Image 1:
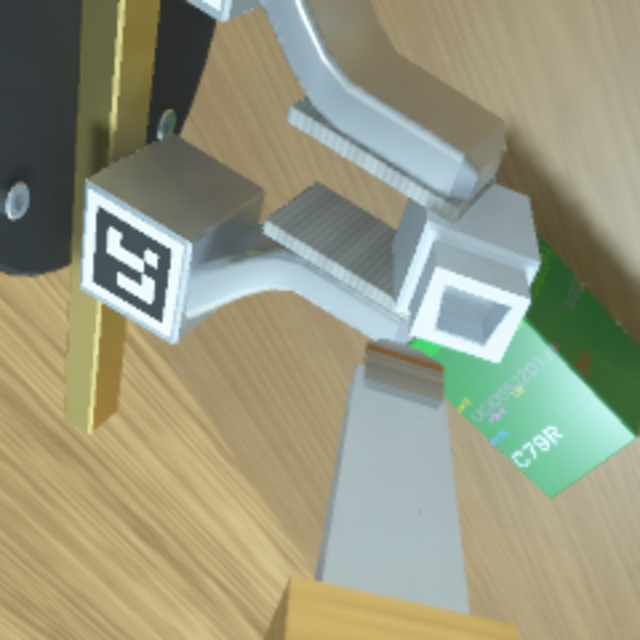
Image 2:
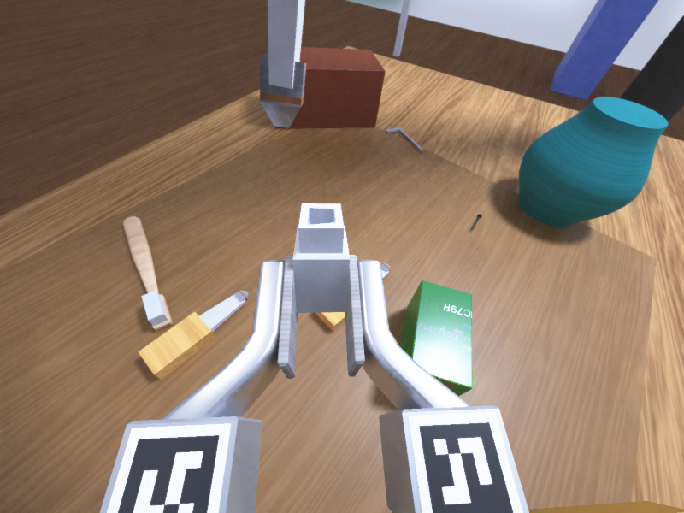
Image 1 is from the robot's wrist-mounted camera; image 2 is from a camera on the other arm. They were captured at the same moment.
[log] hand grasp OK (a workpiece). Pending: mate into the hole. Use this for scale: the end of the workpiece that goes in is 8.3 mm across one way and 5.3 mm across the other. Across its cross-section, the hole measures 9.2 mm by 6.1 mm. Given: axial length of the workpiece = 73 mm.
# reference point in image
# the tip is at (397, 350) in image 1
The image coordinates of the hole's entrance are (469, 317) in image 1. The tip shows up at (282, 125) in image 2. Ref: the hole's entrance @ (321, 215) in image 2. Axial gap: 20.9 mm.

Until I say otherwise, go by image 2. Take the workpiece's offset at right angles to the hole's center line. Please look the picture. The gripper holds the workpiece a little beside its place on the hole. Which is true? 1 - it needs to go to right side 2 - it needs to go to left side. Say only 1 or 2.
1
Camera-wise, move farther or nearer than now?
Farther
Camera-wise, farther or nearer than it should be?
Nearer
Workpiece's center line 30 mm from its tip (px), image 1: (390, 584)
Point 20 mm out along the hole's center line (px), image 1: (480, 419)
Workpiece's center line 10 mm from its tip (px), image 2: (286, 44)
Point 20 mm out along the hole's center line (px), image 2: (321, 120)
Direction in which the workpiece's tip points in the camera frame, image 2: [-0.16, 0.82, 0.54]
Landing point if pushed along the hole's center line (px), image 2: (291, 242)
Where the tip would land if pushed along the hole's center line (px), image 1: (394, 243)
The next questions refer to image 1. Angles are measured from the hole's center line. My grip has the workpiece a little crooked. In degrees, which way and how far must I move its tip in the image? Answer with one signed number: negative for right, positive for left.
3.0°
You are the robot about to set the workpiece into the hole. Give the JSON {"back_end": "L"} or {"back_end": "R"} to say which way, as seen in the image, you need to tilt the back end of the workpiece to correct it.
{"back_end": "R"}
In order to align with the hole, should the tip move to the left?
No
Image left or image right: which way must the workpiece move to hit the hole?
Image right
